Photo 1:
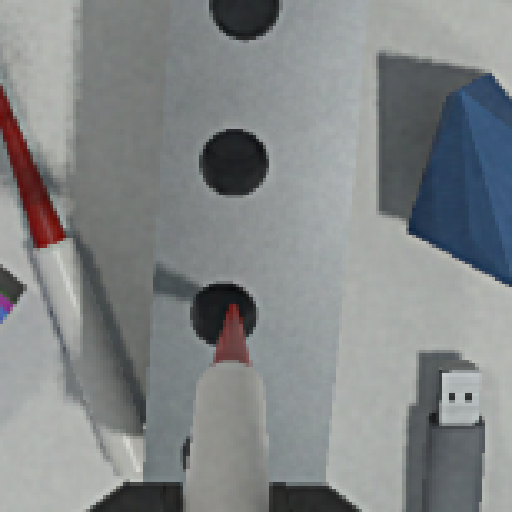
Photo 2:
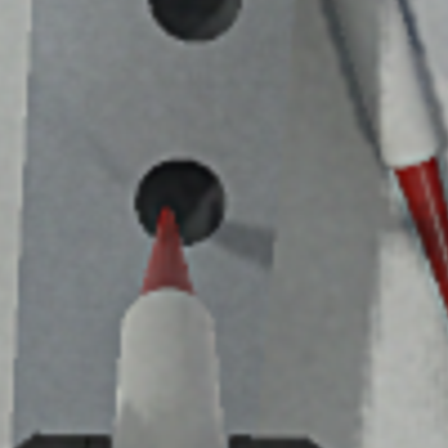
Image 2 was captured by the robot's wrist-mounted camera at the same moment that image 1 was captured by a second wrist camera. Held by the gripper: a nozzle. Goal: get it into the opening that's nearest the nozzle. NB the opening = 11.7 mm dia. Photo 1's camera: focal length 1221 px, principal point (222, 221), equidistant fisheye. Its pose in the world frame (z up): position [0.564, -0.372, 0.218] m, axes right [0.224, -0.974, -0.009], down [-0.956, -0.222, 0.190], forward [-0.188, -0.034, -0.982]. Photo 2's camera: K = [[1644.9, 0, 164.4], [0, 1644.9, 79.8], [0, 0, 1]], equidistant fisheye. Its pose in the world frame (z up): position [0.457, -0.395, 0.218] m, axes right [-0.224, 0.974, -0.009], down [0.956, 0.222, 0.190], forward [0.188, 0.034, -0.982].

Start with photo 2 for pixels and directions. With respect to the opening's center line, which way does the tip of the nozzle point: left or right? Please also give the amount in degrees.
1 deg left
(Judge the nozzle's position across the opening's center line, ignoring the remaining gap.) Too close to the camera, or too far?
Too far.
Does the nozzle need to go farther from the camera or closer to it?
Closer to the camera, by 1.3 mm.
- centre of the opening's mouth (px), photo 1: (223, 314)
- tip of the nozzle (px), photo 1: (233, 308)
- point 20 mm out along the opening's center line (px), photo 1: (222, 348)
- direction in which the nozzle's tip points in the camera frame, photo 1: [0.02, -0.19, 0.98]
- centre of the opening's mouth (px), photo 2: (180, 202)
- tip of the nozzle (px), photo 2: (167, 213)
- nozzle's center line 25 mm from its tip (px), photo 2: (167, 273)
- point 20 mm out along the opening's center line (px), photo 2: (180, 248)
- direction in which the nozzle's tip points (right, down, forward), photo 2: [0.00, -0.19, 0.98]
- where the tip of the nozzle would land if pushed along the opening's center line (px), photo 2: (167, 212)
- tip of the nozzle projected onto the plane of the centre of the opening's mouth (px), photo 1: (233, 307)
